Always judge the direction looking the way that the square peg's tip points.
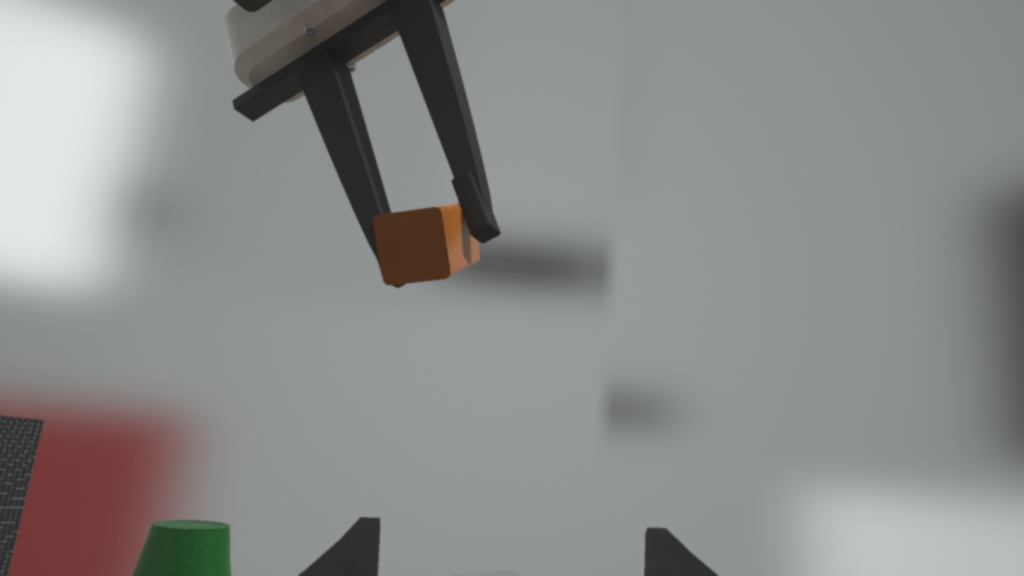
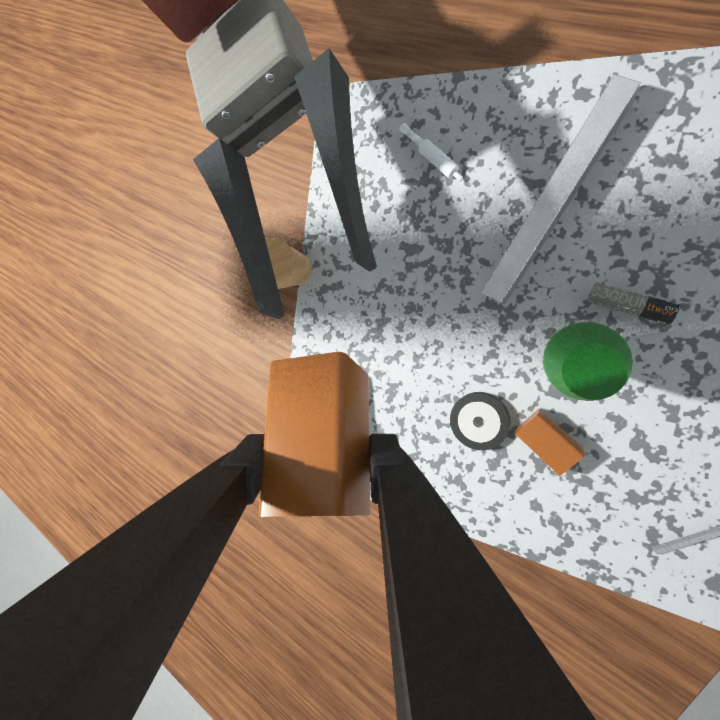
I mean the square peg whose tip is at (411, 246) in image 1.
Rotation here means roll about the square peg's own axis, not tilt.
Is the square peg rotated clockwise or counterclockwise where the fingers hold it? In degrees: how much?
Counterclockwise, 20°

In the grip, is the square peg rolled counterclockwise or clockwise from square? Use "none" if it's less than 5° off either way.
Counterclockwise
